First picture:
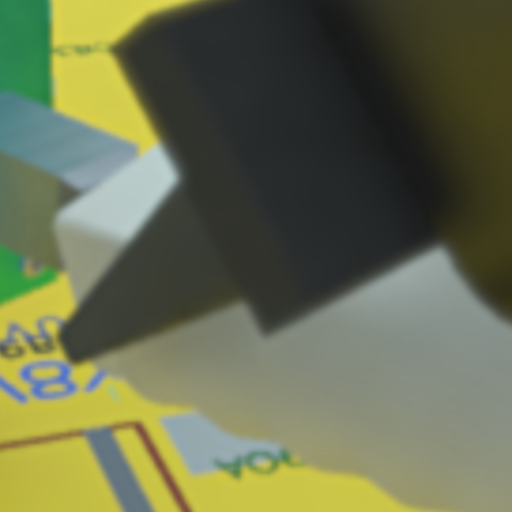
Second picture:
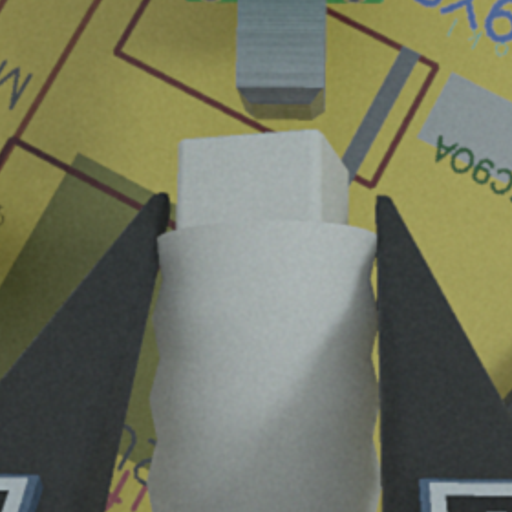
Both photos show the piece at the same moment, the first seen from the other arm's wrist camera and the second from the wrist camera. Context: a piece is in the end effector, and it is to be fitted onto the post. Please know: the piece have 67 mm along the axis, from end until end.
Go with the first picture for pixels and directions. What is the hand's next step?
Tilt the piece's back end 4.5 degrees down in the image, pivoting on its leading end. Roll it 11.6 degrees clockwise, as seen from its back end. Move the piece 0.26 cm up in the image and 0.09 cm farther from the camera. Then slide it straight on.
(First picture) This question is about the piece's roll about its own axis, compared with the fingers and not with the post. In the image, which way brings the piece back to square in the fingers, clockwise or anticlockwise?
clockwise
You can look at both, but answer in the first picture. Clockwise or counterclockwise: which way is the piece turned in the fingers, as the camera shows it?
counterclockwise
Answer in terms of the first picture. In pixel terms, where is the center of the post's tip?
(111,214)
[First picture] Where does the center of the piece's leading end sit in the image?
(136,249)
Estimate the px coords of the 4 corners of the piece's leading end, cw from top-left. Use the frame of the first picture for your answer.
(49,217), (180,126), (214,278), (92,373)
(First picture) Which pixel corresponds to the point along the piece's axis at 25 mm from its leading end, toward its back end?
(298,305)
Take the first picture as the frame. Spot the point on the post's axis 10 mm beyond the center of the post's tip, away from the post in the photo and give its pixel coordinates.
(170,240)
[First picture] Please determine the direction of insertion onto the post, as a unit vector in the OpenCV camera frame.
[-0.74, -0.31, 0.60]
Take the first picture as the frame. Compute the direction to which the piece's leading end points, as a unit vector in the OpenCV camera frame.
[-0.75, -0.22, 0.62]
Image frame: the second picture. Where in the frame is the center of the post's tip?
(282,112)
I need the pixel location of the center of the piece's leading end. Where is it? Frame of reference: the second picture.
(267,156)
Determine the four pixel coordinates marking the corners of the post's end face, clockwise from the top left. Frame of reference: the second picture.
(250,103), (310,104), (312,120), (255,119)
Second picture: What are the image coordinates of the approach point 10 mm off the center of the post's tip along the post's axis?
(280,175)
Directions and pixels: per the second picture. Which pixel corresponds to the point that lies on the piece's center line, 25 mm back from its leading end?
(266,315)
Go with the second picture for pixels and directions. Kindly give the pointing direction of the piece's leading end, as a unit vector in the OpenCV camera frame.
[-0.01, -0.98, 0.21]
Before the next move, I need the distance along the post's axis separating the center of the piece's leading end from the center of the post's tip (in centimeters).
0.67
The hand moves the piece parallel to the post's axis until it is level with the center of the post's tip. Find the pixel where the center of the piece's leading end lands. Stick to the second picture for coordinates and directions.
(268,114)
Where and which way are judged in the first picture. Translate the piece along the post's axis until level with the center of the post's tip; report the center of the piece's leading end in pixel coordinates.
(97,231)
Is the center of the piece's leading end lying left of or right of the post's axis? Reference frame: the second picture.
left
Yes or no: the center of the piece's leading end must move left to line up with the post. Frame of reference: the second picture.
no
